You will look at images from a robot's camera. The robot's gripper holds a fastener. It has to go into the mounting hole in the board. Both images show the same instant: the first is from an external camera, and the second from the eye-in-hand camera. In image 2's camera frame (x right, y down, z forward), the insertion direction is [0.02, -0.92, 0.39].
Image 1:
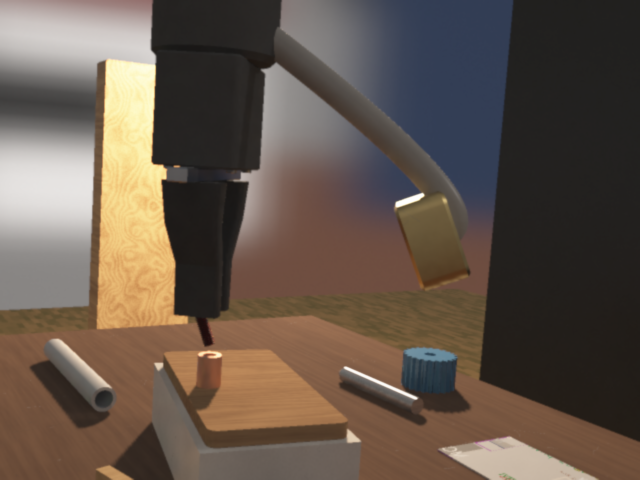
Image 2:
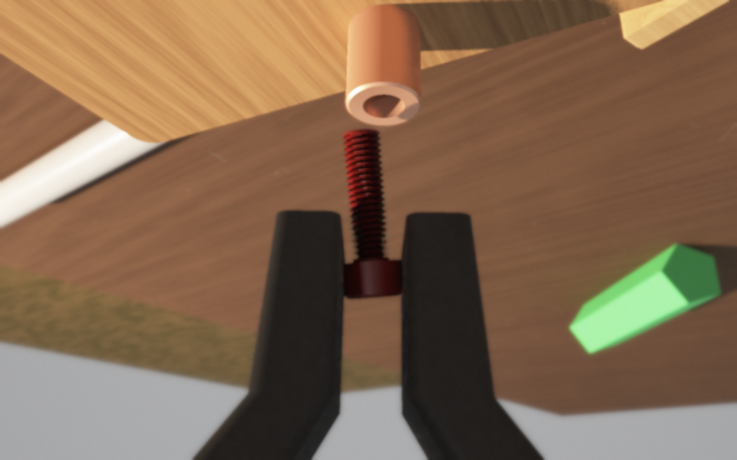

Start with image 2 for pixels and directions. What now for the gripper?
Tilt the fastener's tail end 5° left and 19° toward the camera, pivoting on its tip. Shift the fastener 0.0034 m right and 0.0014 m toward the camera. Then guide it straight in.
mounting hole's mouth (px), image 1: (210, 354)
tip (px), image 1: (209, 344)
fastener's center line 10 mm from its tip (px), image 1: (203, 325)
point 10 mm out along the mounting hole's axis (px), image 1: (211, 334)
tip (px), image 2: (361, 132)
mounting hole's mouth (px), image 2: (383, 106)
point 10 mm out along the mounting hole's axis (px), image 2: (383, 162)
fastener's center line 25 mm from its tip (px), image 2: (373, 291)
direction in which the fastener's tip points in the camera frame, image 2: [-0.08, -0.99, 0.07]
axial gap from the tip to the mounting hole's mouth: 0.0040 m
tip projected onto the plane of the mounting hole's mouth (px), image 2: (361, 111)
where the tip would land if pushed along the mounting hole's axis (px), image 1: (209, 352)
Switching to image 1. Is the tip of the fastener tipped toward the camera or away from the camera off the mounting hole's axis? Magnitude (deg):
away, 1°
